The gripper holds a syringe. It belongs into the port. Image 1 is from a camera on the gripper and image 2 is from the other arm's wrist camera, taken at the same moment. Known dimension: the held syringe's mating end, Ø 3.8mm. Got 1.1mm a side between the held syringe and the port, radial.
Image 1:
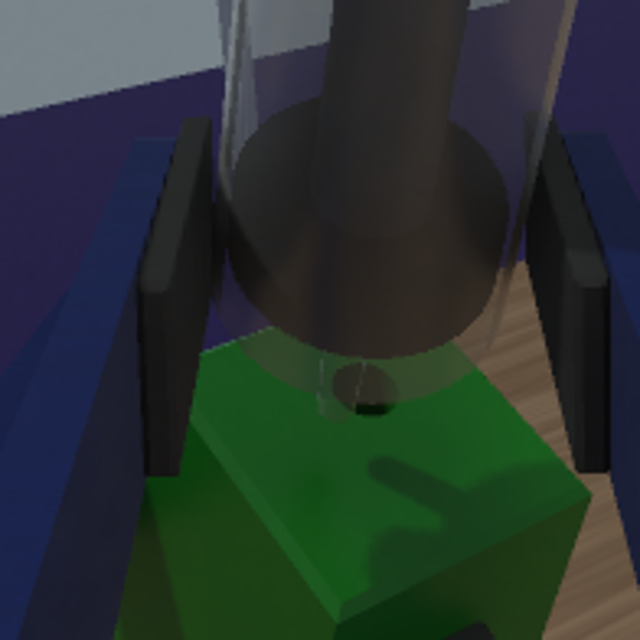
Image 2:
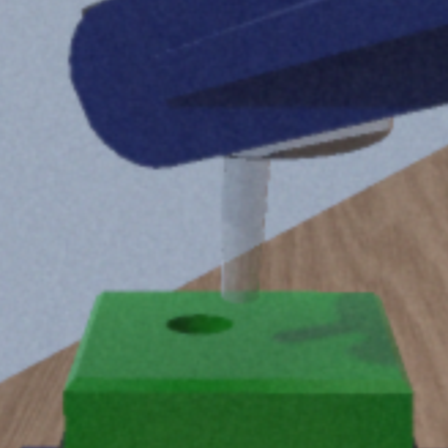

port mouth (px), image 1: [365, 389]
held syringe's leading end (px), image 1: [336, 407]
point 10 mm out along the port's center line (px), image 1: [388, 303]
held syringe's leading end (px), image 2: [239, 295]
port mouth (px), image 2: [199, 324]
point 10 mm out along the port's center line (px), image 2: [199, 214]
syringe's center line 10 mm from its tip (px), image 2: [245, 182]
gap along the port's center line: 5 mm
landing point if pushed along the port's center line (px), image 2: [239, 348]
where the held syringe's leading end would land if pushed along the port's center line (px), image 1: [326, 446]

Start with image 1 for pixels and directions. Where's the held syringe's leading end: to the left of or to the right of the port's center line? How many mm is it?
left, 2 mm

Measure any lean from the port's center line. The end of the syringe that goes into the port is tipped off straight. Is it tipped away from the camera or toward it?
away

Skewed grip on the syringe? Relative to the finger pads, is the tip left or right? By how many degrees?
left, 7°

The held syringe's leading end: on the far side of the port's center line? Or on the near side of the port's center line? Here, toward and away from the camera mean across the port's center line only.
near side

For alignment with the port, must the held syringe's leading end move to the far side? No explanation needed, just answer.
yes
